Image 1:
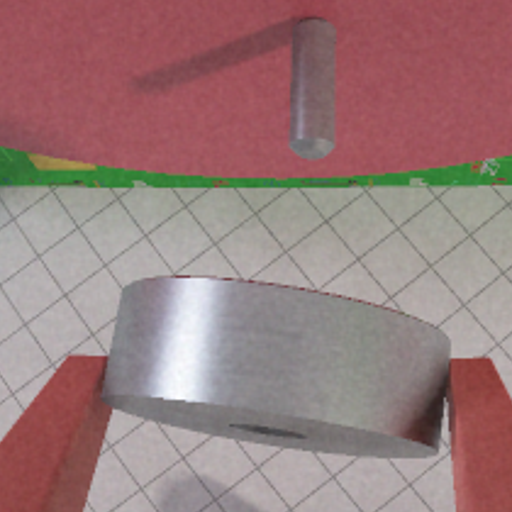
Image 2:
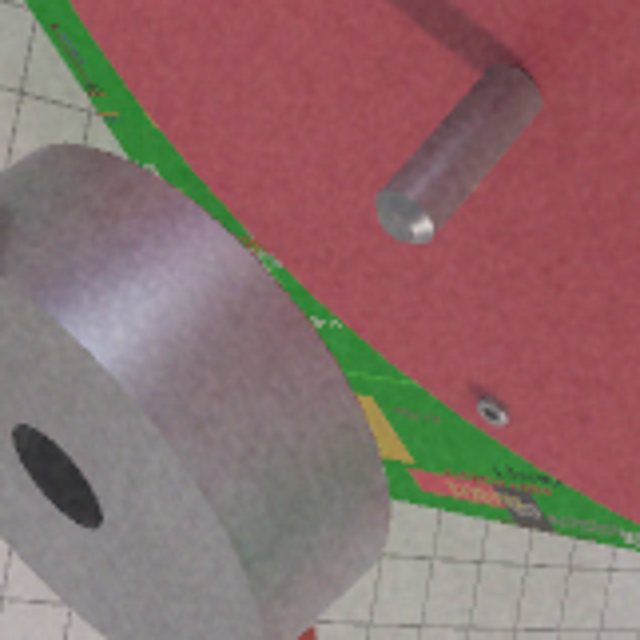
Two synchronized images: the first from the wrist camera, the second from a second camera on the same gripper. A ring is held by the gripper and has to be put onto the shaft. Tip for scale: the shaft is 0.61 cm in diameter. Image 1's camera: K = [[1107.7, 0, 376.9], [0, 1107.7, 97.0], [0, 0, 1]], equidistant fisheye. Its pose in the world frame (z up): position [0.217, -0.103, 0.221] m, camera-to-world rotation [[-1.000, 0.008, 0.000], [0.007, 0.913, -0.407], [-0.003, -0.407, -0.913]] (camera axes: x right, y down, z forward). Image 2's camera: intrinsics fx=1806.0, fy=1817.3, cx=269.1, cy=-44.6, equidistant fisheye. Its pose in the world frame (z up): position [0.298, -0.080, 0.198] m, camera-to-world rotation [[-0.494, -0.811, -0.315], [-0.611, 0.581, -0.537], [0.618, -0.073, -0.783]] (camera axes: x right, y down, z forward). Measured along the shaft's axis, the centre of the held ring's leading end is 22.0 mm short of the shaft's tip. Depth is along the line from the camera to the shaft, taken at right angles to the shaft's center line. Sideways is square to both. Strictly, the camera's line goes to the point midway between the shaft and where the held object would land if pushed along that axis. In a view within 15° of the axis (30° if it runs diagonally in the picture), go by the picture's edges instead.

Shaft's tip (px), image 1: (311, 154)
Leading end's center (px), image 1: (285, 322)
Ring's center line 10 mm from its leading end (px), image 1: (274, 397)
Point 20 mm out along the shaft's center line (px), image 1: (309, 301)
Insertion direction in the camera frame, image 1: [-0.01, -0.91, 0.41]
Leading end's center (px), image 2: (187, 370)
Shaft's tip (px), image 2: (396, 226)
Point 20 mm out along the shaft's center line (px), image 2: (252, 389)
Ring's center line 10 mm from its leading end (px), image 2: (98, 444)
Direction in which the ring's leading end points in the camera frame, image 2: [0.68, -0.46, 0.57]
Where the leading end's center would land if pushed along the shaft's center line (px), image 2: (348, 195)
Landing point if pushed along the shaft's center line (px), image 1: (288, 164)

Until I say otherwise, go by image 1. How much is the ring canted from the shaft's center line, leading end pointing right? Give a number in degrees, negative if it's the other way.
7.9

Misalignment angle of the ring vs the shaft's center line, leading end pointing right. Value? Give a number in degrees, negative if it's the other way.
7.9

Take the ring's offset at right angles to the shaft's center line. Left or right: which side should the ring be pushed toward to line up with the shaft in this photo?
right

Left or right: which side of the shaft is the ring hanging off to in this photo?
left

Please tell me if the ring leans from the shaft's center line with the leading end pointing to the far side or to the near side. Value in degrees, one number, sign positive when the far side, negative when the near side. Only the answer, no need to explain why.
-0.9

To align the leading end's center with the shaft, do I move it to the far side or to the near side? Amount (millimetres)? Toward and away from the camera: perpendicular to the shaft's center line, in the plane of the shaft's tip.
4.1 mm to the near side

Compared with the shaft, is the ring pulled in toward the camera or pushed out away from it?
Pushed out

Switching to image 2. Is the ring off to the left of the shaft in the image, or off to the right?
It's off to the left.

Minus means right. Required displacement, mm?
-4.9 mm
